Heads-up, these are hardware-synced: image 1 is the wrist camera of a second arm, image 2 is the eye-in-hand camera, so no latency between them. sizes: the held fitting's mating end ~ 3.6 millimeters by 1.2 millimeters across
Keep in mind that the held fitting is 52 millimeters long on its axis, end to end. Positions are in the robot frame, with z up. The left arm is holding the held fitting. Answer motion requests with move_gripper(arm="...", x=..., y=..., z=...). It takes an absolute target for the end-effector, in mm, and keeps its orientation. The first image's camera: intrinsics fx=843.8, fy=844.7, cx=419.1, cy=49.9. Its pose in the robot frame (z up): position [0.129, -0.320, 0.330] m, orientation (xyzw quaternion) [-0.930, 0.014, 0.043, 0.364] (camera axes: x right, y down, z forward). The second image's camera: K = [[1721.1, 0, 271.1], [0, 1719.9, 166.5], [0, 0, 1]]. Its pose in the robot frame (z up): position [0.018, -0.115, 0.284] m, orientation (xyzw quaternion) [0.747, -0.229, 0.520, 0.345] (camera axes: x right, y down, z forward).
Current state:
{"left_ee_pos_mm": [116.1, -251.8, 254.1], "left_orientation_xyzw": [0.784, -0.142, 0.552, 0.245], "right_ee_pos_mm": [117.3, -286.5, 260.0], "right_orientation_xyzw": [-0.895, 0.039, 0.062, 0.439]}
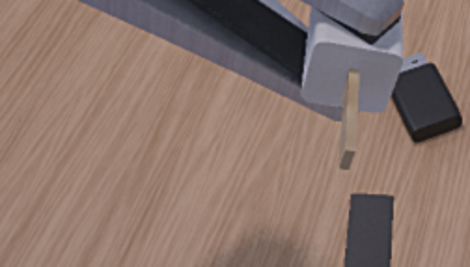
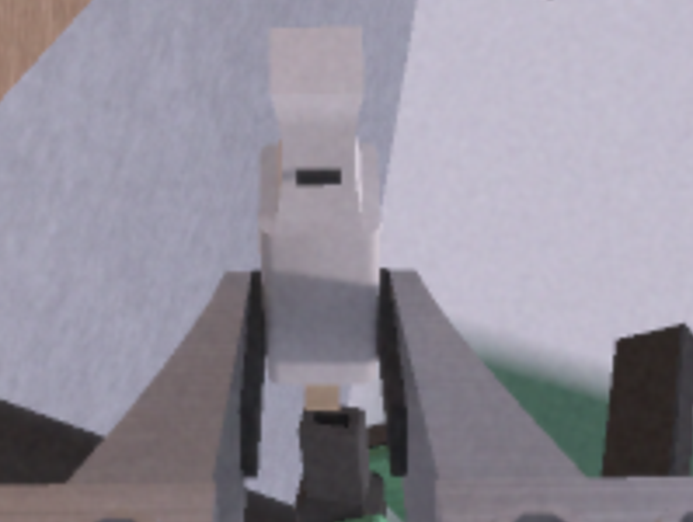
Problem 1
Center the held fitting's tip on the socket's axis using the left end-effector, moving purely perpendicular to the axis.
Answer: move_gripper(arm="left", x=119.2, y=-251.9, z=253.5)
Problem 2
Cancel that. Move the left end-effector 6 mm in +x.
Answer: move_gripper(arm="left", x=122.1, y=-251.8, z=254.1)
